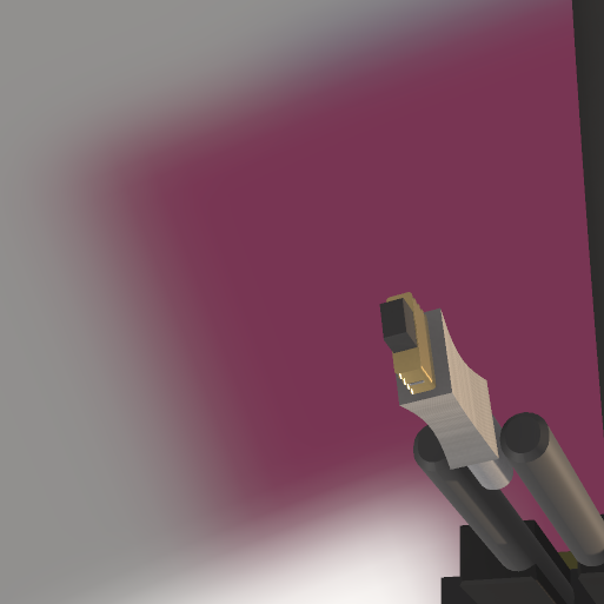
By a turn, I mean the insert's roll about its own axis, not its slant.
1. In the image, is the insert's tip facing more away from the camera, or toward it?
toward
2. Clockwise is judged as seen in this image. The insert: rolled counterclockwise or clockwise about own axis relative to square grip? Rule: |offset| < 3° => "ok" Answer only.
counterclockwise
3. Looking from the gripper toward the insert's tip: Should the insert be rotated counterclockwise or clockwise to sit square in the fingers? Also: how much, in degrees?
counterclockwise, 7°
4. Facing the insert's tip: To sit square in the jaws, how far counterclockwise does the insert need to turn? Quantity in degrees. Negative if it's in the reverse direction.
-7
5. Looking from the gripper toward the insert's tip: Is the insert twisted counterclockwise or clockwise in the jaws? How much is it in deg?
clockwise, 7°
